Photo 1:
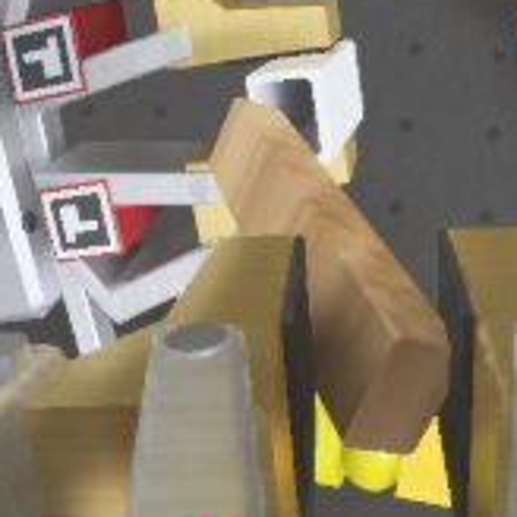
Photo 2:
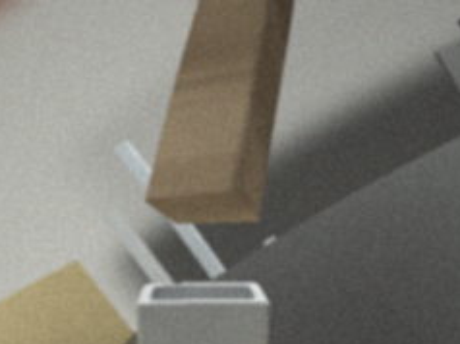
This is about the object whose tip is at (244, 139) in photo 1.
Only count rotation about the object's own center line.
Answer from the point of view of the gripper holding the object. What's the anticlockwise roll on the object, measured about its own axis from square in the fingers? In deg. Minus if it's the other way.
-28
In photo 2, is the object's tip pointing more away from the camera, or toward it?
toward
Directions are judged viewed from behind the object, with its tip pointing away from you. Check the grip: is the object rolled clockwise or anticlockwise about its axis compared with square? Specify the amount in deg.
clockwise, 28 deg
